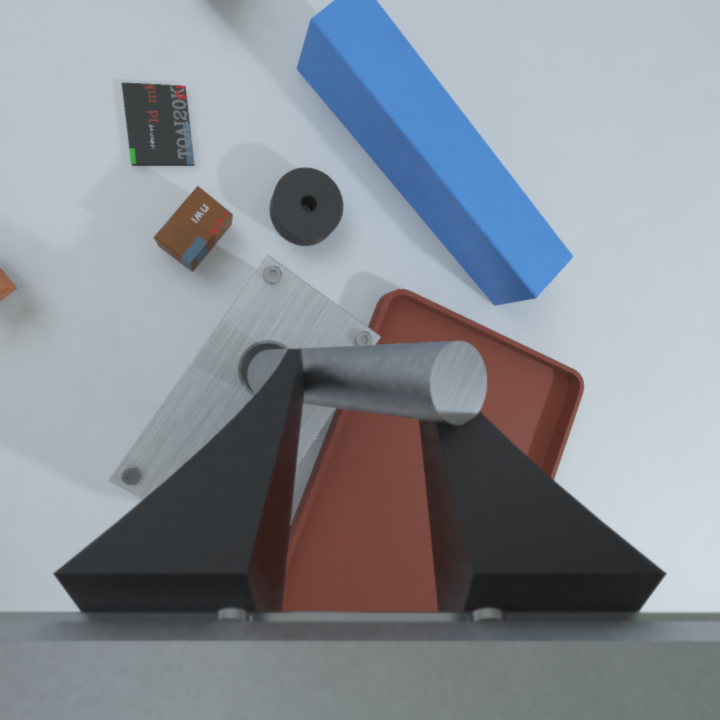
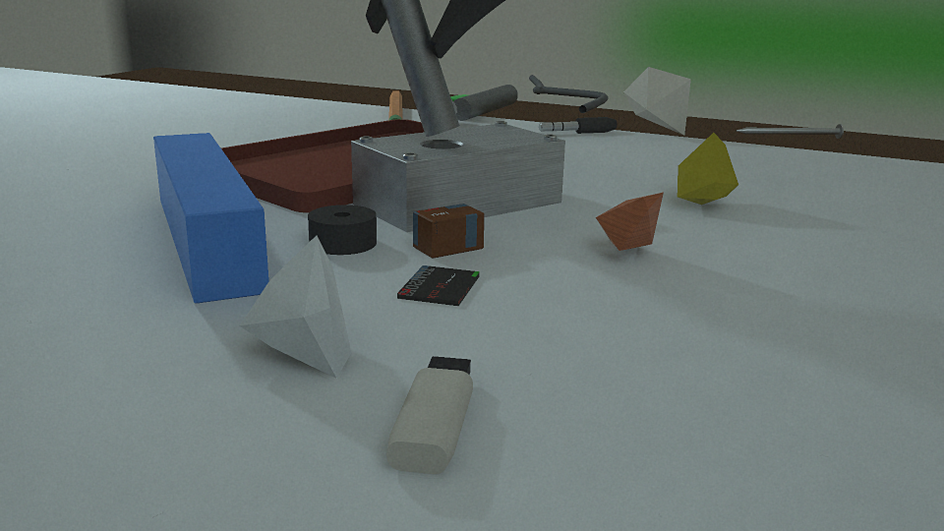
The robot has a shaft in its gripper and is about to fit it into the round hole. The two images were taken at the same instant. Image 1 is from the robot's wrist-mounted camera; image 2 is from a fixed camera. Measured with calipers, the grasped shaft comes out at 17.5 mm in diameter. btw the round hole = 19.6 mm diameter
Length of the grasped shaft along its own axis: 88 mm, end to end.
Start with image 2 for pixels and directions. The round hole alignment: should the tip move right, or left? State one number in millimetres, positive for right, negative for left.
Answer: -0.4

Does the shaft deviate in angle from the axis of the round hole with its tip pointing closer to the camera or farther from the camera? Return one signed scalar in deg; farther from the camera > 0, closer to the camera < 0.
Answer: -7

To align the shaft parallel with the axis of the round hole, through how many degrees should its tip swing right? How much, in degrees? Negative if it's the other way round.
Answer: -19

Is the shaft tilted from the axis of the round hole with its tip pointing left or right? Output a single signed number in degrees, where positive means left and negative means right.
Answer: -19

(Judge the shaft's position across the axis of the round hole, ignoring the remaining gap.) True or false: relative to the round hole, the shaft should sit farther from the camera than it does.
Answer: False

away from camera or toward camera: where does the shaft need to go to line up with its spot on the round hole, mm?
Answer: toward camera, 1.4 mm
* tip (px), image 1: (270, 374)
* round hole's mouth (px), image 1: (268, 369)
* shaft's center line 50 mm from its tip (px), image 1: (353, 378)
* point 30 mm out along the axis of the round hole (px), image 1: (278, 372)
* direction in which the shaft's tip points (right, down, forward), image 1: [-0.60, 0.00, 0.80]
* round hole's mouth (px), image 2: (441, 144)
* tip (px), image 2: (442, 131)
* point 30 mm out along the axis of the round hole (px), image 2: (442, 82)
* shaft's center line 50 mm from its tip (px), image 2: (410, 31)
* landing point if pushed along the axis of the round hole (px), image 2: (442, 143)
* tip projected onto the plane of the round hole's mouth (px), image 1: (268, 373)

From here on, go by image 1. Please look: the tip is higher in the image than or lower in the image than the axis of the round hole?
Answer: lower

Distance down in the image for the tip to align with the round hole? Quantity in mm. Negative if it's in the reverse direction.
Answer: -1.4
